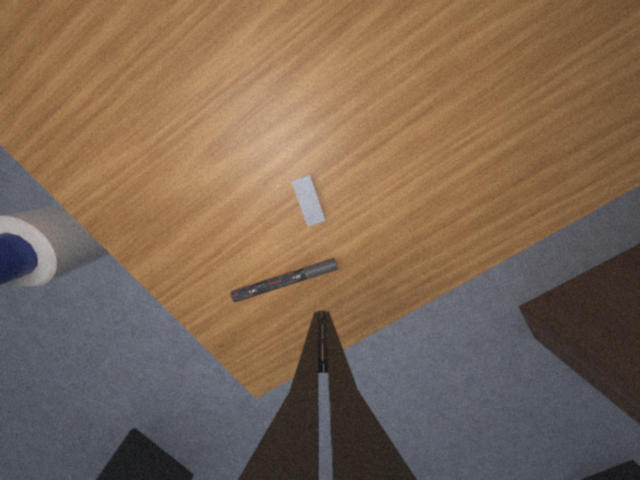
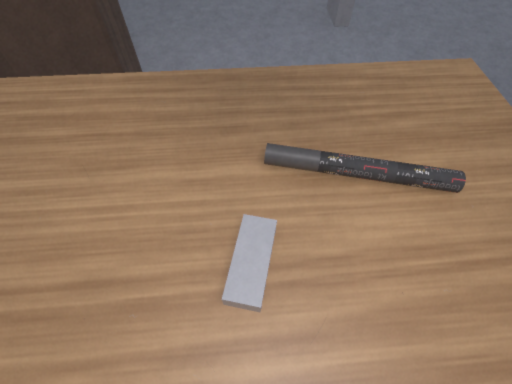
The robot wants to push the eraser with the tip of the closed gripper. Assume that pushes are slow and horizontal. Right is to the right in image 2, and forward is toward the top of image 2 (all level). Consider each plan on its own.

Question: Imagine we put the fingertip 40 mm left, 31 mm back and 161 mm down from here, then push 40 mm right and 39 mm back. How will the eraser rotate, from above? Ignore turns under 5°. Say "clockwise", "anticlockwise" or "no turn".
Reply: anticlockwise

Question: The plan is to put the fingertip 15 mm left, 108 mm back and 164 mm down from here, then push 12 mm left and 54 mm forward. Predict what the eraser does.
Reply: It slides, and turns clockwise by about 25° (seen from above).

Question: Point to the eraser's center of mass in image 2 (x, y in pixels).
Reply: [251, 260]

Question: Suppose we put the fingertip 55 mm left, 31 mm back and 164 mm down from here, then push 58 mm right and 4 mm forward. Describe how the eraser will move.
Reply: It slides, and turns clockwise by about 45° (seen from above).

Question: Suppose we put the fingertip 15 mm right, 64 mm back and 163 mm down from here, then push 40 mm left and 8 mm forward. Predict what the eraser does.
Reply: It slides, and turns clockwise by about 45° (seen from above).

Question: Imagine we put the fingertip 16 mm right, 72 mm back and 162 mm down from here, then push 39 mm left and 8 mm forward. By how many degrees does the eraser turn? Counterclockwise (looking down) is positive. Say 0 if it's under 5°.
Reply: -38
